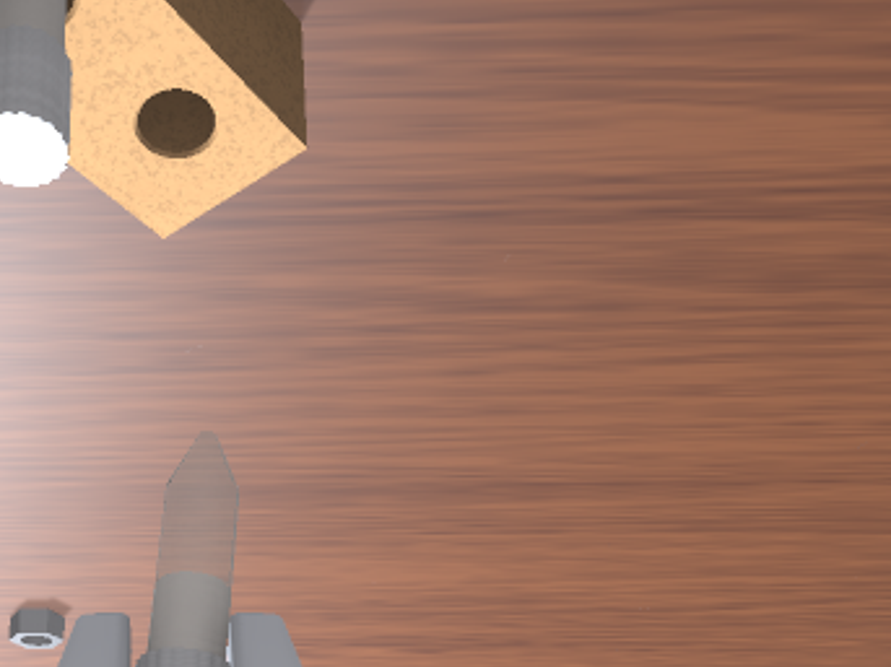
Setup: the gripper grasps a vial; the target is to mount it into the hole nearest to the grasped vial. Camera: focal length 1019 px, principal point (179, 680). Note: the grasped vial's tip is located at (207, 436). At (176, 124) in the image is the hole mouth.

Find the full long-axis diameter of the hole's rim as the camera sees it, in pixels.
79 px
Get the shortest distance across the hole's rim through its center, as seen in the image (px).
63 px
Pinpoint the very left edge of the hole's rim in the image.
(137, 125)
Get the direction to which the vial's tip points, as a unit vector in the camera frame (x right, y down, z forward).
[0.09, -0.92, 0.38]
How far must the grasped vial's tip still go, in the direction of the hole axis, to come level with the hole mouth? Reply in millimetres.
53 mm
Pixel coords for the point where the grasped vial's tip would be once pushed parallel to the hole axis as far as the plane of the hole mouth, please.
(204, 101)
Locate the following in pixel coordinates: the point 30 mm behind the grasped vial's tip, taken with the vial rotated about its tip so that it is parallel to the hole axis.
(209, 662)
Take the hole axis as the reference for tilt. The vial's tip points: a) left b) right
b
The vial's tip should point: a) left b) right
a
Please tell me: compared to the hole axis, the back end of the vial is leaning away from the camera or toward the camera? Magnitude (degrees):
toward, 6 deg
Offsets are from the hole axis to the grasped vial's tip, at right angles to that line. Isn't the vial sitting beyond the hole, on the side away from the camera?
No
